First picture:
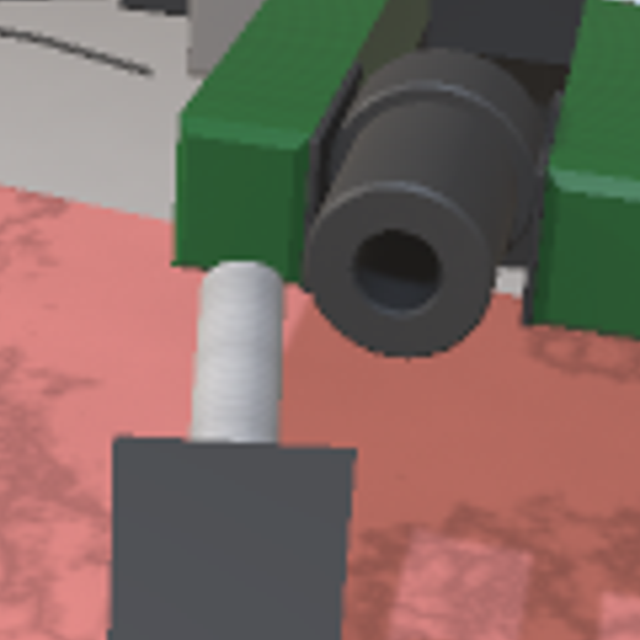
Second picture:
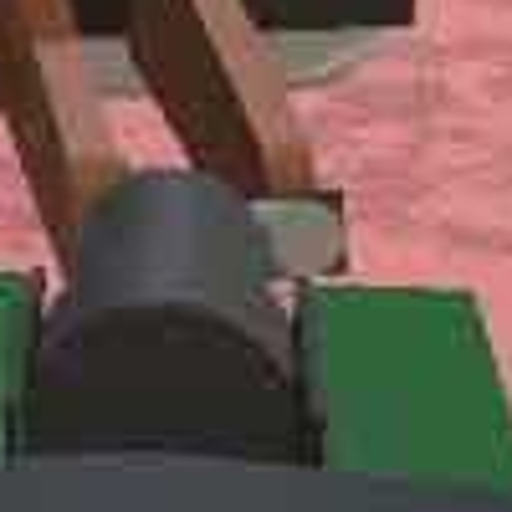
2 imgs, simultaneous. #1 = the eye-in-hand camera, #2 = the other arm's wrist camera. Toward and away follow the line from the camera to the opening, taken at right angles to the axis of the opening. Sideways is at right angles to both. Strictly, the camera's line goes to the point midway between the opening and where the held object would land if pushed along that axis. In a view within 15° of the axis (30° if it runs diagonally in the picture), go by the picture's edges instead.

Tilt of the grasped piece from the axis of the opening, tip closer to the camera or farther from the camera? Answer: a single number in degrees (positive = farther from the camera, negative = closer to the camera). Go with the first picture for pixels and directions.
-21
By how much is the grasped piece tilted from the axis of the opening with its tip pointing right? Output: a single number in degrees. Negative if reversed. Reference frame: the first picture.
-19
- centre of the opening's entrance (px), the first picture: x=397, y=273
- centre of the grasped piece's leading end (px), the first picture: x=243, y=285
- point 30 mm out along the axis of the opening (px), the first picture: x=305, y=519
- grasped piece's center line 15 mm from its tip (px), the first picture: x=232, y=478
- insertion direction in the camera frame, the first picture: [0.21, -0.24, 0.95]
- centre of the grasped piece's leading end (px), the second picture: x=306, y=239
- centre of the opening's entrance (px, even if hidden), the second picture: x=171, y=251
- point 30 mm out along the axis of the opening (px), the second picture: x=177, y=104
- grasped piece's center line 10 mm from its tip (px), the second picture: x=272, y=238
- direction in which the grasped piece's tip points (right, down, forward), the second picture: [0.22, -0.07, -0.97]
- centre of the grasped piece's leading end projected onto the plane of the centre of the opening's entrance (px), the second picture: x=309, y=264
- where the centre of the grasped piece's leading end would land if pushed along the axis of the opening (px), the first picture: x=257, y=259
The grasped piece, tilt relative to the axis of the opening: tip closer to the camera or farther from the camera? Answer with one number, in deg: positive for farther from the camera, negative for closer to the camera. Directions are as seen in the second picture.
-24
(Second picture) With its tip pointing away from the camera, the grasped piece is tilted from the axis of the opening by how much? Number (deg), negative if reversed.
-24
